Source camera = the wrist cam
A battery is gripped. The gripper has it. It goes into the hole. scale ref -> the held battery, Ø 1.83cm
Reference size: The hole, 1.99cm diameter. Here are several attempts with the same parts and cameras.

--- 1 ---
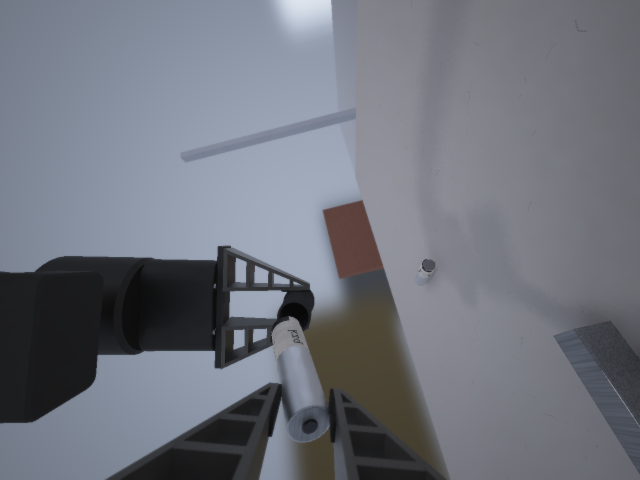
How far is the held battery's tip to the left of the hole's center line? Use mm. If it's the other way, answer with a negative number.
2.1
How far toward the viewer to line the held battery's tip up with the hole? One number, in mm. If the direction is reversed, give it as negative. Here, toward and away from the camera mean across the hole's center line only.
4.2
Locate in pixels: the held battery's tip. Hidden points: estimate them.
(286, 329)
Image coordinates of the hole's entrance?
(293, 317)
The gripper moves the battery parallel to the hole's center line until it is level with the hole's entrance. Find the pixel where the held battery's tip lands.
(288, 321)
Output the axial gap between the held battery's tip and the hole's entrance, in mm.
15.2 mm

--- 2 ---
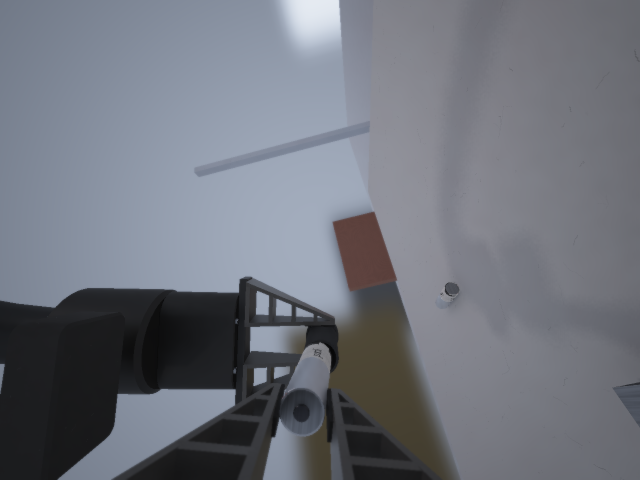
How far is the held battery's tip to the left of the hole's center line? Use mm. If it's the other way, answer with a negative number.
2.3
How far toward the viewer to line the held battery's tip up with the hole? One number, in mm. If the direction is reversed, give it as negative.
-0.8
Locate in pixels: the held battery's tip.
(317, 356)
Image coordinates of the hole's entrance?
(320, 358)
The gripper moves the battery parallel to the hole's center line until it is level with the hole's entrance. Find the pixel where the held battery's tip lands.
(317, 356)
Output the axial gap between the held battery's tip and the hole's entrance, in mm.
0.8 mm

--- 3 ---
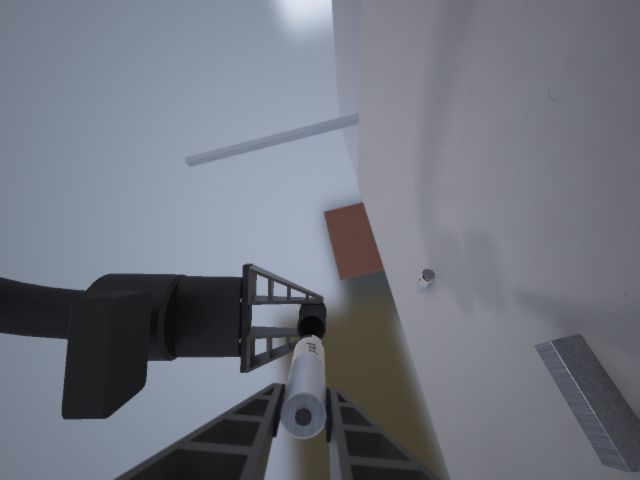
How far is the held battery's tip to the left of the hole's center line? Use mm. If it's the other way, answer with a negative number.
0.0
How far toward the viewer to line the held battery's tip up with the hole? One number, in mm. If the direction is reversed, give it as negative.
0.0
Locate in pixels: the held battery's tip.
(309, 348)
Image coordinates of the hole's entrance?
(311, 328)
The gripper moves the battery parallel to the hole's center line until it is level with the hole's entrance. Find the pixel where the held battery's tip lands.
(311, 328)
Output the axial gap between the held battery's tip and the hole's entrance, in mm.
39.2 mm

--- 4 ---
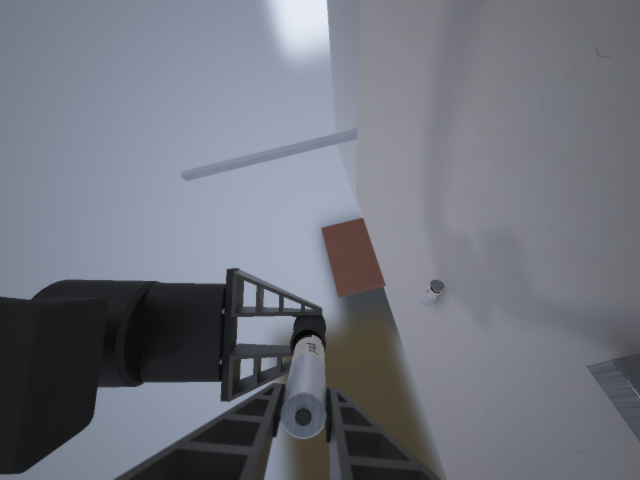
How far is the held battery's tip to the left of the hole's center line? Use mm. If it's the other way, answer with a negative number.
-1.3
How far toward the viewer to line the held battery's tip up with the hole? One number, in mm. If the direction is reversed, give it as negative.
1.7
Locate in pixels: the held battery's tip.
(309, 348)
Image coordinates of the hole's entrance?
(307, 345)
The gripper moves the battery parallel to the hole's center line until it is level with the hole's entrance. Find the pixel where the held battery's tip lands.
(309, 348)
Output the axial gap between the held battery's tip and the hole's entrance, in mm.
0.7 mm

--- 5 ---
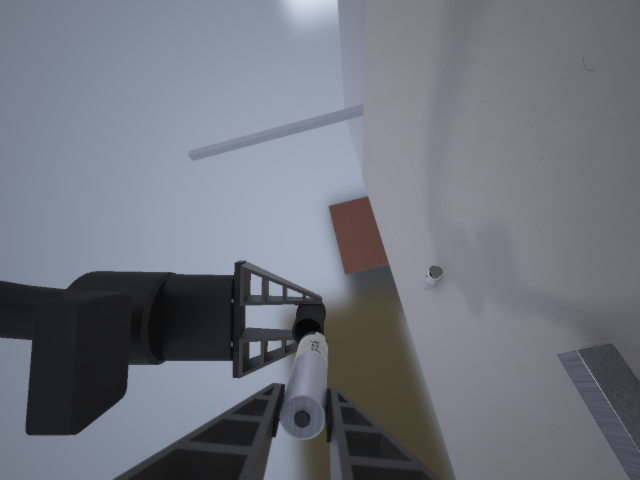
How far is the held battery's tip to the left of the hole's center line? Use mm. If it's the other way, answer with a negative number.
-5.1
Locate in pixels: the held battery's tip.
(313, 345)
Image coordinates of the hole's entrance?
(307, 332)
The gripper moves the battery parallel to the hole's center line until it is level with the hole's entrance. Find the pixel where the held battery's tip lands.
(314, 332)
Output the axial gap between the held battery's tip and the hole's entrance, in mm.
21.8 mm

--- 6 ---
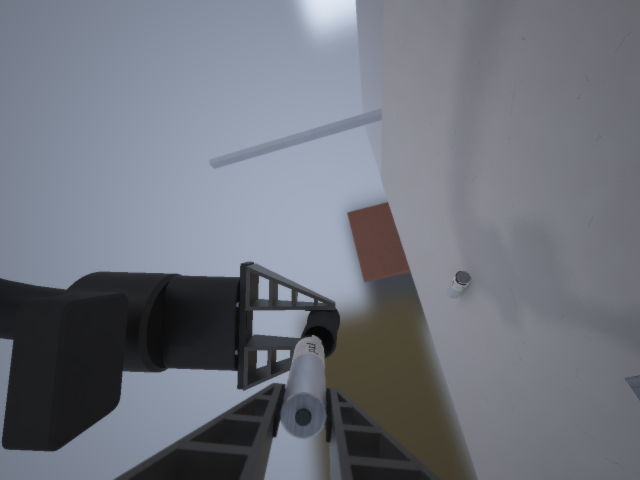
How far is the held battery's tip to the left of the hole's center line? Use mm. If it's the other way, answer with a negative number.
4.0
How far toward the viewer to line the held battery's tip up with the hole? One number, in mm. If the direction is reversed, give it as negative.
5.7
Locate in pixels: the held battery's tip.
(309, 348)
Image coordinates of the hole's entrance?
(318, 341)
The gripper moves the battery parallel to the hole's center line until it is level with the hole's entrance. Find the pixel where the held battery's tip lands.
(309, 348)
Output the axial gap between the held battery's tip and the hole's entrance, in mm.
1.1 mm

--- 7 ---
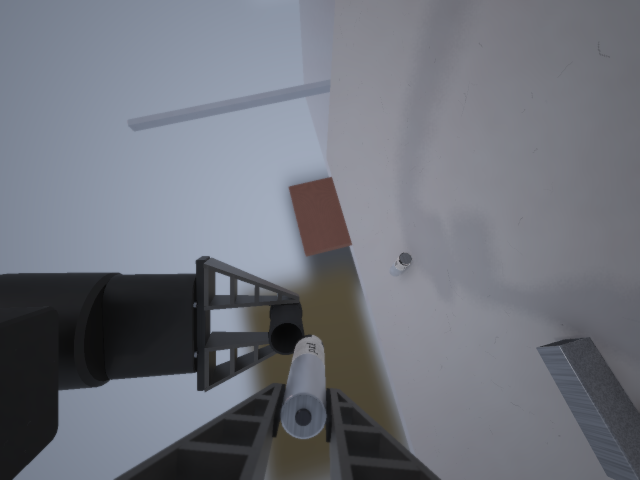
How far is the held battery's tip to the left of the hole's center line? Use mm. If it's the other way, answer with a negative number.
-13.5
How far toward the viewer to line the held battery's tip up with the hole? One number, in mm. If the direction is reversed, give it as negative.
8.1
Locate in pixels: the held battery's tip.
(309, 348)
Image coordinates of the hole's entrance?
(286, 338)
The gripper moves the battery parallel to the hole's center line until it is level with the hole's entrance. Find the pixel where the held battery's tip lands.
(309, 346)
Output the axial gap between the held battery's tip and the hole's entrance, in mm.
2.9 mm

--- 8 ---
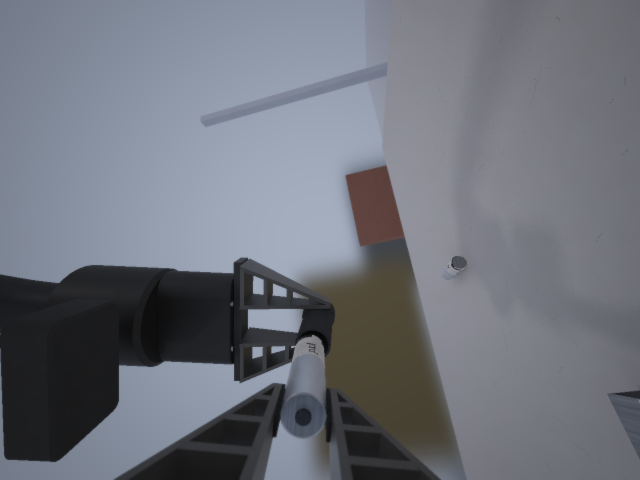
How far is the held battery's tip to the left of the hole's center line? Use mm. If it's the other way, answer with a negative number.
1.5
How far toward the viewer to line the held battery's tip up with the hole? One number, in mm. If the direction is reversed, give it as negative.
1.5
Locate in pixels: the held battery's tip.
(309, 348)
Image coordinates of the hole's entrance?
(312, 344)
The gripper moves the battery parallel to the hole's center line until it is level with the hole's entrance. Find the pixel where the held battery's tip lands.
(310, 346)
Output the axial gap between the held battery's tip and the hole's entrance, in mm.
2.8 mm
